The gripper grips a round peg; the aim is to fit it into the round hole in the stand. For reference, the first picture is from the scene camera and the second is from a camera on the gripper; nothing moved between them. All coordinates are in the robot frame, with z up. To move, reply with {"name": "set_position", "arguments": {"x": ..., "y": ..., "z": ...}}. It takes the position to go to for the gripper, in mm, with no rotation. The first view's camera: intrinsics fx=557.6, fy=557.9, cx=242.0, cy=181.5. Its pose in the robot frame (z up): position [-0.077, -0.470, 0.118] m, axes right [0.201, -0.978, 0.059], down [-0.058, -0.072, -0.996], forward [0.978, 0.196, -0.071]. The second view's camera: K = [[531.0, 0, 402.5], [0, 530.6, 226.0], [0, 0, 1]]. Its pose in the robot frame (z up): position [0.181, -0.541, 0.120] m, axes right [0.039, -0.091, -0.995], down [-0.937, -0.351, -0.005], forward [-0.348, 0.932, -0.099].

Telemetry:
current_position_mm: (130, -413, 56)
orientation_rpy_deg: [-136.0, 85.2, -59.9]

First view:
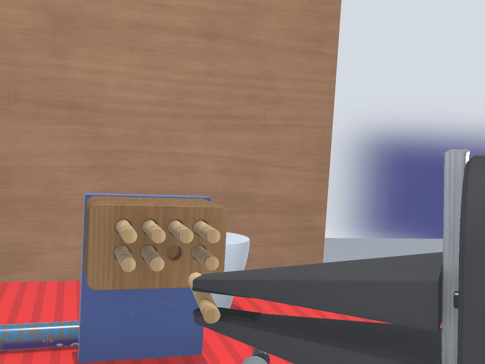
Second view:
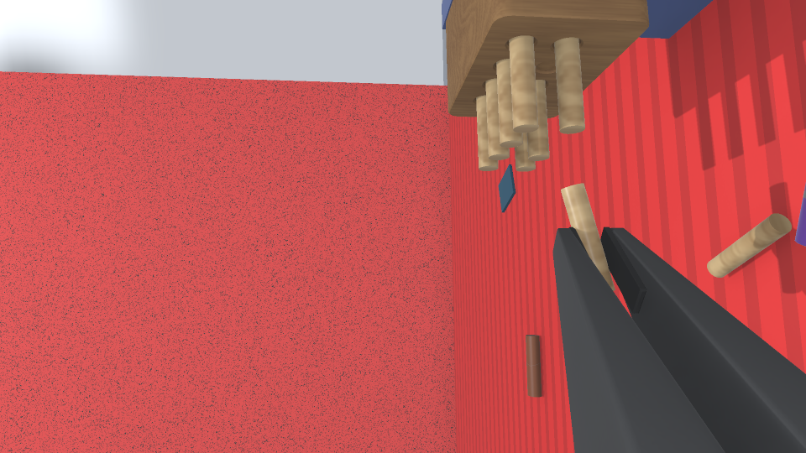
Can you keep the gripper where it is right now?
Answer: {"name": "set_position", "arguments": {"x": 130, "y": -413, "z": 56}}
